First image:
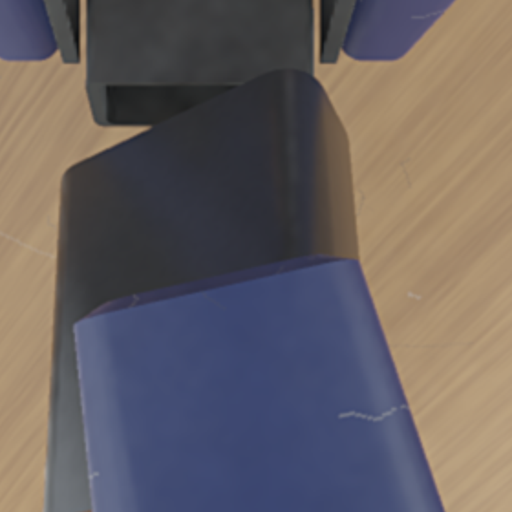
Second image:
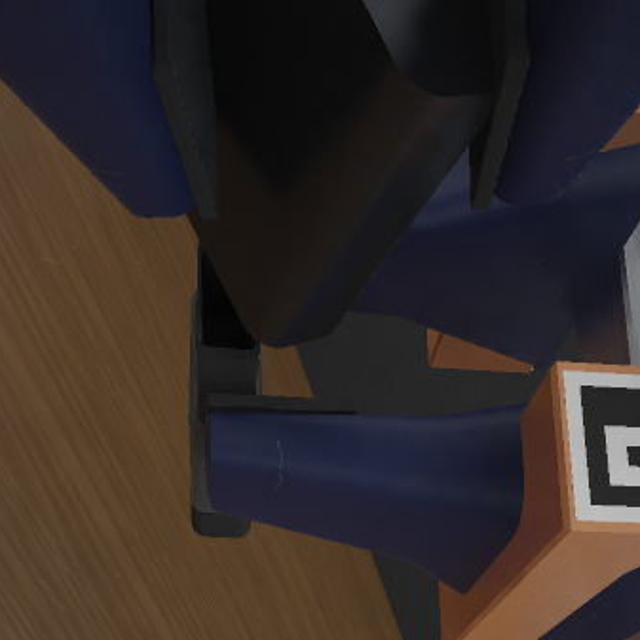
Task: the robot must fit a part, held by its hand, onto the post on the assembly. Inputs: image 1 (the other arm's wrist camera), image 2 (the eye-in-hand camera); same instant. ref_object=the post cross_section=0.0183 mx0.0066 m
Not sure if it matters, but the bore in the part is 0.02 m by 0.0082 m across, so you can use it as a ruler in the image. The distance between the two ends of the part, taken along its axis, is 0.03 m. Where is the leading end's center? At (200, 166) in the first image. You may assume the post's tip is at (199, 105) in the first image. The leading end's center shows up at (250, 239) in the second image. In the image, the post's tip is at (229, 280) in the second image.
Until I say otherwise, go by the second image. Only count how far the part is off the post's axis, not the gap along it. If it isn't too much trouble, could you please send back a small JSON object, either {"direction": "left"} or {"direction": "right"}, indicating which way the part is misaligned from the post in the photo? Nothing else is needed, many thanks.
{"direction": "right"}

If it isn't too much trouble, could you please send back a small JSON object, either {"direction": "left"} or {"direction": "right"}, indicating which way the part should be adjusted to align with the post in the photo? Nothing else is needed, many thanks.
{"direction": "left"}

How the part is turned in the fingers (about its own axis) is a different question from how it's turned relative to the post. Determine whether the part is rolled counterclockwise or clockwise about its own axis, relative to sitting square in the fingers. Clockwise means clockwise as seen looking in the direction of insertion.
Counterclockwise

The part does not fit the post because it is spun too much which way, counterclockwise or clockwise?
counterclockwise

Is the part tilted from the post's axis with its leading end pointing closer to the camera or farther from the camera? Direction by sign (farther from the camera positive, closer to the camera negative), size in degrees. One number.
0

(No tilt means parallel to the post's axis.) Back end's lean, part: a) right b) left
a

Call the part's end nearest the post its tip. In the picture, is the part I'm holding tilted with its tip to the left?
Yes
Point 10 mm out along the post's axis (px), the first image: (199, 224)
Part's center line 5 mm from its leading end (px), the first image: (201, 218)
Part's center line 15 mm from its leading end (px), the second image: (310, 117)
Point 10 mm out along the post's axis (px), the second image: (231, 206)
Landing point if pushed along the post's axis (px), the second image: (247, 282)
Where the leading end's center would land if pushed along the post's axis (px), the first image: (200, 91)
